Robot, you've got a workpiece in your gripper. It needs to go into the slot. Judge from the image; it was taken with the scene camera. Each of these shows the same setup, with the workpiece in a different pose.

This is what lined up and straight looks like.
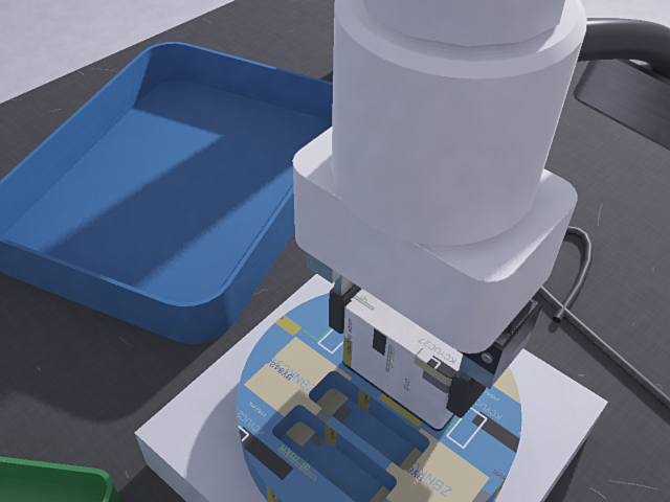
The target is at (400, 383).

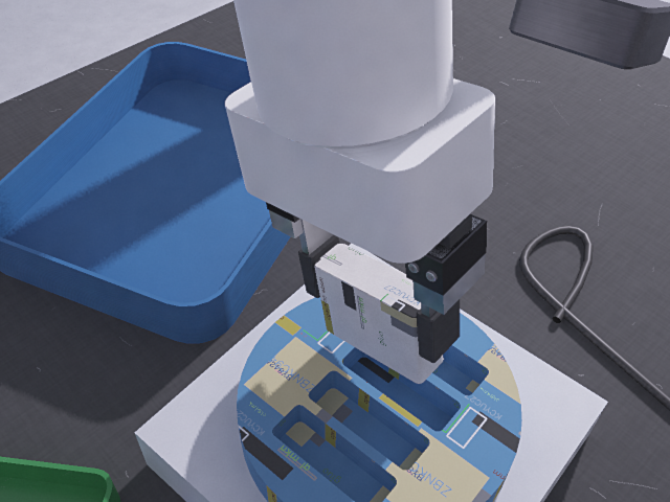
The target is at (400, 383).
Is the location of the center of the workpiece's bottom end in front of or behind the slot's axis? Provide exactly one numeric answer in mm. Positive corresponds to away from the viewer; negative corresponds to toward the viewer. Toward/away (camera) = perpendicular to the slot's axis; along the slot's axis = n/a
10

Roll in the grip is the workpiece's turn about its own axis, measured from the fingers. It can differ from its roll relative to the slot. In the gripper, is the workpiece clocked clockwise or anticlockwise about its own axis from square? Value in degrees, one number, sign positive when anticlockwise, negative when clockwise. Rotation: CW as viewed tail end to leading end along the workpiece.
0

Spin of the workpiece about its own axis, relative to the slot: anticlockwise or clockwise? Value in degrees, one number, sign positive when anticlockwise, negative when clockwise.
-1

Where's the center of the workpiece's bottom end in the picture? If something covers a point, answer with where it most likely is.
(382, 343)

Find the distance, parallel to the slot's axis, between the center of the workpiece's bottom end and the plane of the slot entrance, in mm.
15 mm

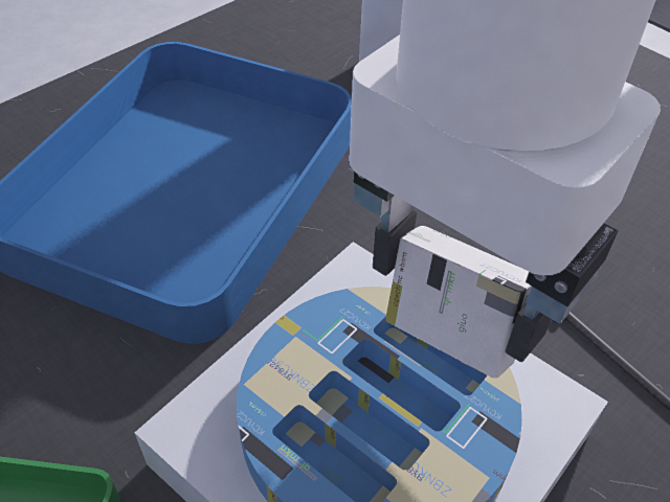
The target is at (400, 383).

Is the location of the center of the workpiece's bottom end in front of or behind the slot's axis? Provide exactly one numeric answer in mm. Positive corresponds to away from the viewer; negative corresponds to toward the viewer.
6

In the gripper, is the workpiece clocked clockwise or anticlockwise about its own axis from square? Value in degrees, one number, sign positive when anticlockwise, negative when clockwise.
-1

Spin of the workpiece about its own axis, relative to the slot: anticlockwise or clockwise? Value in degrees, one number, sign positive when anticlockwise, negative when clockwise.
0

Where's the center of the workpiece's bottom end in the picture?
(447, 340)

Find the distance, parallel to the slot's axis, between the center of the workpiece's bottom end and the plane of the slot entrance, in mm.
33 mm

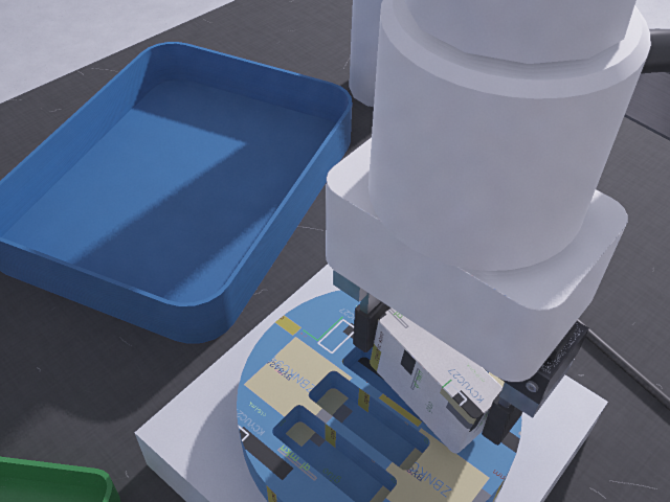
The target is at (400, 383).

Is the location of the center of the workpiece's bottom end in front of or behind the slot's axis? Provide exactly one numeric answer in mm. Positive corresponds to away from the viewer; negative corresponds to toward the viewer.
-8

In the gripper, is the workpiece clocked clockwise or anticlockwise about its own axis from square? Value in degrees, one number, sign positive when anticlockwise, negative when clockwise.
-9

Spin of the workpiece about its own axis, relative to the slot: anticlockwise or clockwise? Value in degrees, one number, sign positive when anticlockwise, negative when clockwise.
-9

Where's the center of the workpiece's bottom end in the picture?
(424, 395)

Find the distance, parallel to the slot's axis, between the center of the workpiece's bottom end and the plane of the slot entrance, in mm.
6 mm

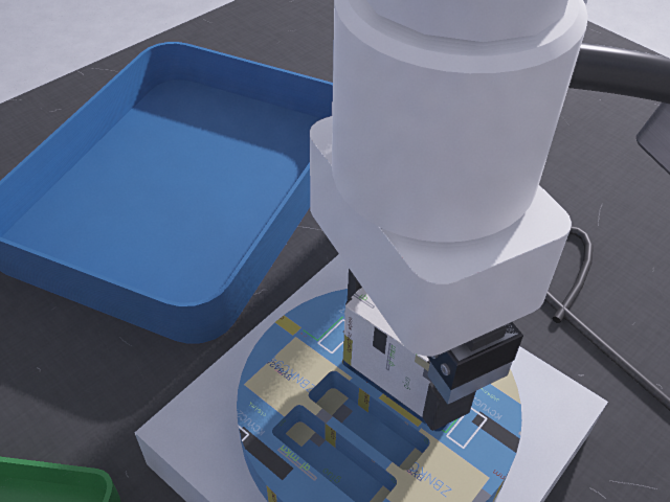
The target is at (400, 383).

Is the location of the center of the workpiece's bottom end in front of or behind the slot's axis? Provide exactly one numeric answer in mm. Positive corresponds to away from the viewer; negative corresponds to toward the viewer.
0

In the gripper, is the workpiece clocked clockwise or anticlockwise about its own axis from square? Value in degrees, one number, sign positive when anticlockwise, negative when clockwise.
22

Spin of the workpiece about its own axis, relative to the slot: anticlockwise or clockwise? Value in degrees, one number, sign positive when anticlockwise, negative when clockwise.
0

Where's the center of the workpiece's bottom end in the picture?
(400, 379)

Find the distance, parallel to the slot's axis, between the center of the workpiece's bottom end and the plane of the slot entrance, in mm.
3 mm
